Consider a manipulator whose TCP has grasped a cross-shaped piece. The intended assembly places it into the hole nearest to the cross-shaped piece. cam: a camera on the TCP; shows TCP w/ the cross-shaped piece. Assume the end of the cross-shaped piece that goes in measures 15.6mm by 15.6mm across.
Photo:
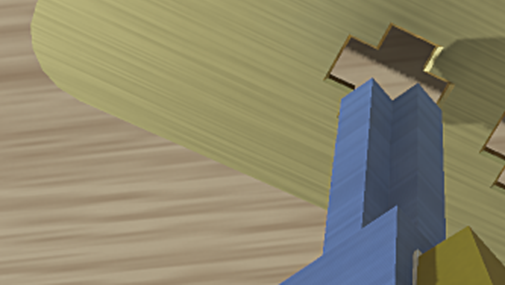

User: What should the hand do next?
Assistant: Twist the cross-shaped piece 24.8 deg counterclockwise, as seen from its tail end. Move the cross-shaped piece 0.9 mm towards the camera. Then slide it straight in.

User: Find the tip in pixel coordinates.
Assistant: (388, 123)

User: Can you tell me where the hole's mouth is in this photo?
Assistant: (389, 82)

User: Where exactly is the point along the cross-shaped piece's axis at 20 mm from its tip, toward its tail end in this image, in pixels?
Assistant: (385, 193)

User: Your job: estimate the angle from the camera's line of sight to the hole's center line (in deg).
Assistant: 27.0

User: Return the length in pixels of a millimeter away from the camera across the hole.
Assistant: 5.6

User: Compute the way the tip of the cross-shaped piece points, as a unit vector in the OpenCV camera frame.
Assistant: [-0.03, -0.34, 0.94]

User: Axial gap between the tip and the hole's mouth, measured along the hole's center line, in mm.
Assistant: 11.5 mm

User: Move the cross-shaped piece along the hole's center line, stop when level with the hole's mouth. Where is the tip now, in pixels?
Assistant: (390, 88)

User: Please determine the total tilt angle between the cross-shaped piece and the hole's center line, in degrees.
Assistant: 0.0
